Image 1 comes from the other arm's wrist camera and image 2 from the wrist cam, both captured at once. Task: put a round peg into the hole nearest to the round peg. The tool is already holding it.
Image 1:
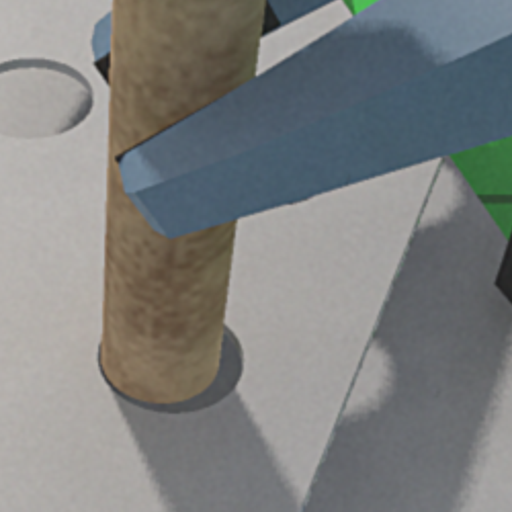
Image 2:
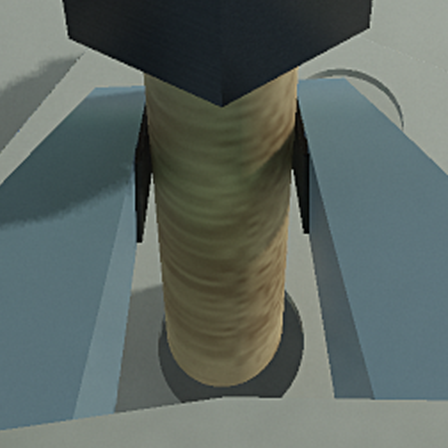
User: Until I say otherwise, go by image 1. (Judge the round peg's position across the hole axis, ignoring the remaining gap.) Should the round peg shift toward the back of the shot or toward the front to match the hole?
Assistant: Toward the back
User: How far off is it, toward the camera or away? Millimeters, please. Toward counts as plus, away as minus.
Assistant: +1.4 mm
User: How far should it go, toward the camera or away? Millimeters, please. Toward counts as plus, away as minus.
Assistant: -1.4 mm
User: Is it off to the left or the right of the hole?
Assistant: left
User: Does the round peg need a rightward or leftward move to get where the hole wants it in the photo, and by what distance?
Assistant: Rightward, 1.6 mm
